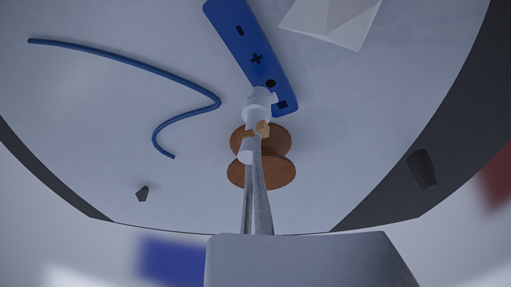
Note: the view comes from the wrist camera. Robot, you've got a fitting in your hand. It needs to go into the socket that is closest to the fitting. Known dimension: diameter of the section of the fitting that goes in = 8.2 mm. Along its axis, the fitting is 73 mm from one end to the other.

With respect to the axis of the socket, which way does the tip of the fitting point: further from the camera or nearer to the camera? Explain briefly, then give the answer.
Tip at (261, 88)
50 mm back along its center line: (253, 130)
If it were straight, that would be at (262, 132)
The difference has a component of 2.5 px nearer to the camera
At about 1.01 px/mm, that's 2.5 / 1.01 = 2.5 mm
Its rear end leans asin(2.5 / 50) = 3° that way, so its tip points further from the camera
So: further
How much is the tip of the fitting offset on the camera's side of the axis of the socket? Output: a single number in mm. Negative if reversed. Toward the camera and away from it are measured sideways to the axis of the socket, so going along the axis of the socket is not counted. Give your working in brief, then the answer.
Tip at (261, 88), socket at (270, 83)
Gap along the axis ≈ 11.9 mm
Pushed straight in, it lands at (260, 80)
Its miss has a component of 3.6 px nearer to the camera
Scale that way ≈ 0.92 px/mm
Offset = 3.6 / 0.92 = 3.9 mm
So: 3.9
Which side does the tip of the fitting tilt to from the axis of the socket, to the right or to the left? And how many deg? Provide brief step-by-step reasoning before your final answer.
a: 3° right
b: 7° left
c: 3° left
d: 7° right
Tip at (261, 88)
50 mm back along its center line: (253, 130)
If it were straight, that would be at (262, 132)
The difference has a component of 8.7 px to the left
At about 1.5 px/mm, that's 8.7 / 1.5 = 5.8 mm
Its rear end leans asin(5.8 / 50) = 7° that way, so its tip points to the right
So: d
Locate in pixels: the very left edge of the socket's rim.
(265, 83)
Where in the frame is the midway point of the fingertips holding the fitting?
(252, 146)
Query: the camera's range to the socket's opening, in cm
19.0 cm
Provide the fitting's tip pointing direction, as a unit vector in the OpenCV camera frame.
[0.12, -0.75, 0.65]
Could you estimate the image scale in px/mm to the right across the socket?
1.1
